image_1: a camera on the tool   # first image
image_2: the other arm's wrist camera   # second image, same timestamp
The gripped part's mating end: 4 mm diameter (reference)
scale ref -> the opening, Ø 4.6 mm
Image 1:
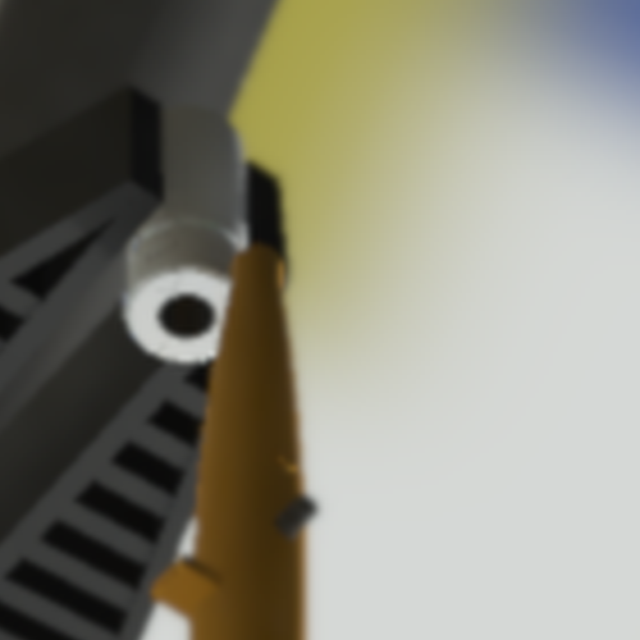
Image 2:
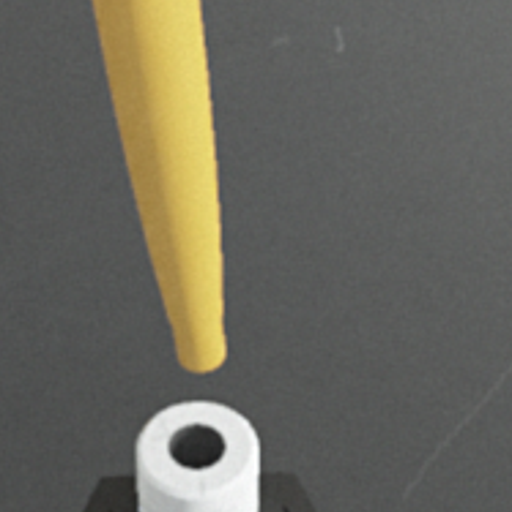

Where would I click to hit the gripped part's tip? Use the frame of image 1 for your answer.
(257,265)

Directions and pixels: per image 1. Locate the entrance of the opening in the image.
(186,316)

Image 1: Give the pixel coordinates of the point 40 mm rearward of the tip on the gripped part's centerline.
(249,593)

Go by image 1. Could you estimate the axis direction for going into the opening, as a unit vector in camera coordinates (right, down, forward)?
[-0.02, -0.55, 0.83]

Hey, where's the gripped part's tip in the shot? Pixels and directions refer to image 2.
(201,355)

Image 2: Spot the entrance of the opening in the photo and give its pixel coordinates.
(196,446)

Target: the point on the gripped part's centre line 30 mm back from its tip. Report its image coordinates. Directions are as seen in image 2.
(154,55)

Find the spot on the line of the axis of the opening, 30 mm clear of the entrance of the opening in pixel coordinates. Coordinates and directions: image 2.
(190,162)

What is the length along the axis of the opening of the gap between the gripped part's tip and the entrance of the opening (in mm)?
1.5 mm

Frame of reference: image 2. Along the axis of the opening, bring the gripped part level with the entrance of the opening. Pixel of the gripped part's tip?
(201,368)

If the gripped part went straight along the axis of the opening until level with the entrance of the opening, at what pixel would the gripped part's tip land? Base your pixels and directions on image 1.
(256,253)

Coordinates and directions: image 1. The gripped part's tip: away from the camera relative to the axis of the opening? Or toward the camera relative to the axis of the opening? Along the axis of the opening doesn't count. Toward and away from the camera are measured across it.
toward

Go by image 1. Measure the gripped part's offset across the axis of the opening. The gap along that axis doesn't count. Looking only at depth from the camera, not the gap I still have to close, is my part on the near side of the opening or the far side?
It's on the near side.

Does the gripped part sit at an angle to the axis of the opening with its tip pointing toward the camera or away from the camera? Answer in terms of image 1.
away

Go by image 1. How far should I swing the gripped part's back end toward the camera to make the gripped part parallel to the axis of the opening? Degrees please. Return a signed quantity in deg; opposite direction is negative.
-7

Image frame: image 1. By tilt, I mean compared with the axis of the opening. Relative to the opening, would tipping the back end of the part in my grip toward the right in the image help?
Yes

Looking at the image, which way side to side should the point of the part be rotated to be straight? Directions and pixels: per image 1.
Left

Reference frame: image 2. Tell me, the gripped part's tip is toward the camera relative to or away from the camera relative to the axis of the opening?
away

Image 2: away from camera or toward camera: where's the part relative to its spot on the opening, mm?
away from camera, 8.4 mm
